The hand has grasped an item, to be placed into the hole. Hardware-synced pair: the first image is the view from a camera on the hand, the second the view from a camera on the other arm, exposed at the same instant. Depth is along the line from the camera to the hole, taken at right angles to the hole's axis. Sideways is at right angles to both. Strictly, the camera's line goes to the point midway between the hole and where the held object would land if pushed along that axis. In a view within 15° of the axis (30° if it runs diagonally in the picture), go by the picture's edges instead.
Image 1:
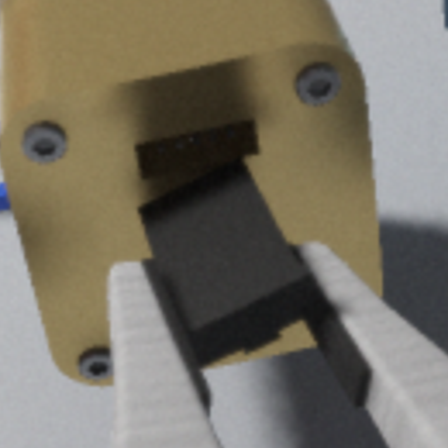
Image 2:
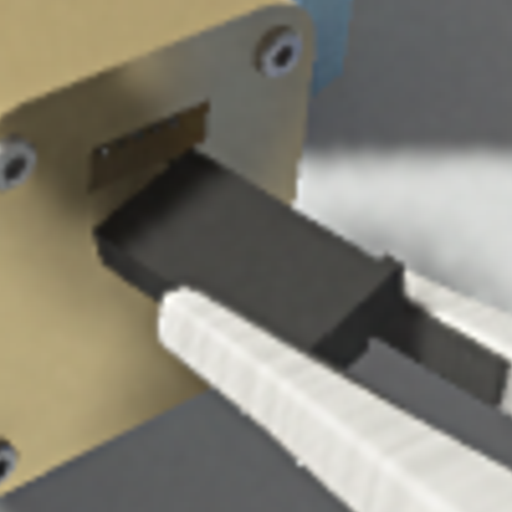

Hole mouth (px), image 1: (197, 149)
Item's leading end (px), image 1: (196, 195)
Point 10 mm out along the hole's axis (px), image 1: (209, 203)
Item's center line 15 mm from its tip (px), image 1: (226, 264)
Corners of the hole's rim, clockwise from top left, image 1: (133, 144), (255, 118), (260, 154), (141, 179)
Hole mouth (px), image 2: (149, 145)
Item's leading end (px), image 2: (144, 203)
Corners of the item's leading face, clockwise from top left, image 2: (89, 228), (190, 145), (198, 179), (98, 263)
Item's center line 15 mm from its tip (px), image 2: (259, 276)
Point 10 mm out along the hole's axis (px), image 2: (216, 206)
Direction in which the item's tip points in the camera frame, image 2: [-0.69, -0.30, 0.66]
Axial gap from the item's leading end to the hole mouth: 1.4 mm
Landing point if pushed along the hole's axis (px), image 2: (136, 195)
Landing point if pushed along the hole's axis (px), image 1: (194, 188)

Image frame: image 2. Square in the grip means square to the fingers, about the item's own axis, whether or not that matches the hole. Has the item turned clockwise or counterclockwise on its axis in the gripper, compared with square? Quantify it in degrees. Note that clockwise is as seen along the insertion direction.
27.8 degrees counterclockwise

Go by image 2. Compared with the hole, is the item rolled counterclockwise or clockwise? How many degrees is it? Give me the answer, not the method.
14.1 degrees counterclockwise

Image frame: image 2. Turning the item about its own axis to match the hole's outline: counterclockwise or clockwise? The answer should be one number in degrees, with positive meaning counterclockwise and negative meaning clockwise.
-14.1

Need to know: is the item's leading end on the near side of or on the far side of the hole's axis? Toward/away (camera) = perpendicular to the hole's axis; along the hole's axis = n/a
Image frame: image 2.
Far side

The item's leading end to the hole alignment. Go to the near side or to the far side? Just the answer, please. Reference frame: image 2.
Near side

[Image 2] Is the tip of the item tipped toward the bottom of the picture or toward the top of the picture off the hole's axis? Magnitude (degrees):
8.4 degrees down

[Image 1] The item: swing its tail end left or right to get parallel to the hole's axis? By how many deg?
6.0 degrees left

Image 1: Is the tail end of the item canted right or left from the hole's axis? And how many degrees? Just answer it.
6.0 degrees right
